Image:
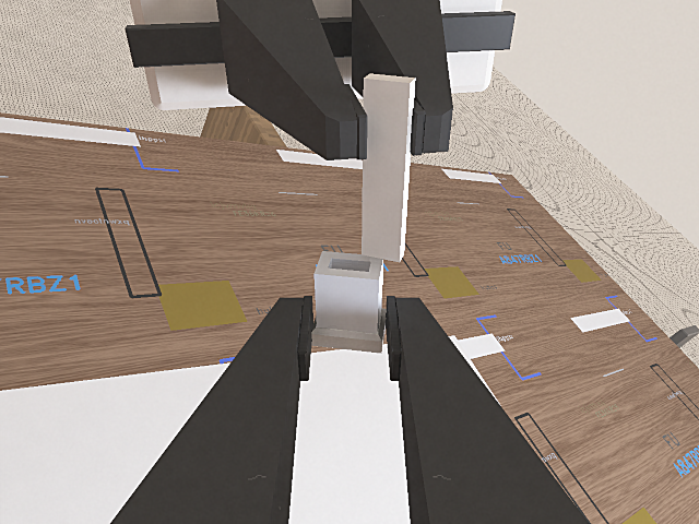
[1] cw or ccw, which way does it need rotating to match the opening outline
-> ccw

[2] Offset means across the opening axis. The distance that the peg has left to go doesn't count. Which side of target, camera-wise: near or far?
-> Far.

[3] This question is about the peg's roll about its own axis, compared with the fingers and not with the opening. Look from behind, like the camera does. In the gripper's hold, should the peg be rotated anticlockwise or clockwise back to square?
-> It should be rotated anticlockwise by 30.9 degrees.

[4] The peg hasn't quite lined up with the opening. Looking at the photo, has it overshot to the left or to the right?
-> It has overshot to the right.

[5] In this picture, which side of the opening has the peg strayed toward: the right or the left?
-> It has strayed toward the right.

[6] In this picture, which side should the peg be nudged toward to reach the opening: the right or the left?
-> It should be nudged toward the left.
